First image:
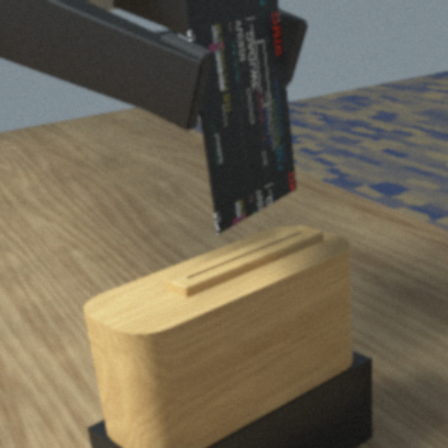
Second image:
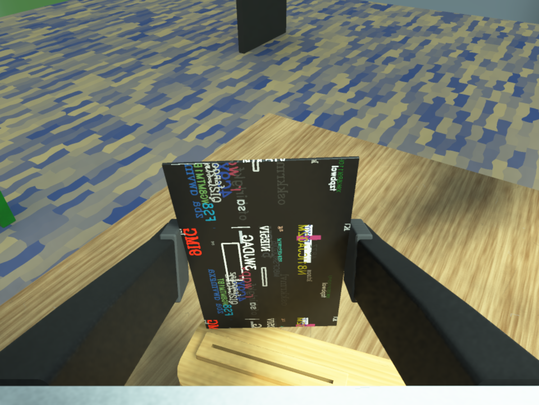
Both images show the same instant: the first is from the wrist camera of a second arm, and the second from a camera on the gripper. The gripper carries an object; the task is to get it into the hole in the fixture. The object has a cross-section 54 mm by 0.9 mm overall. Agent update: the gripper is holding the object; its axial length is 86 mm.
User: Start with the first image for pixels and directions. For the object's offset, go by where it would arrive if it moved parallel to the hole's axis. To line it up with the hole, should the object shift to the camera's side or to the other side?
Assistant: the other side
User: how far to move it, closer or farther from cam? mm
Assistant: farther, 4 mm
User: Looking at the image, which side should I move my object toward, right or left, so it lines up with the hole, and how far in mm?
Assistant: Left, 5 mm
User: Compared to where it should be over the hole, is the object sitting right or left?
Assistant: right
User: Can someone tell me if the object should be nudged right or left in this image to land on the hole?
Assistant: It should be nudged left.
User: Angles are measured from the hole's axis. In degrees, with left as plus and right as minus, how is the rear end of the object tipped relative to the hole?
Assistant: +2.5°
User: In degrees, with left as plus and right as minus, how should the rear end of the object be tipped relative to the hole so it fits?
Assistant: -2.5°
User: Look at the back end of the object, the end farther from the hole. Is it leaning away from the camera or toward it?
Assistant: Away
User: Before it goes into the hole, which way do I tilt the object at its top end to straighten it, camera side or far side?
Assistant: Camera side
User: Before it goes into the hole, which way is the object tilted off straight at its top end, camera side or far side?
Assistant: Far side
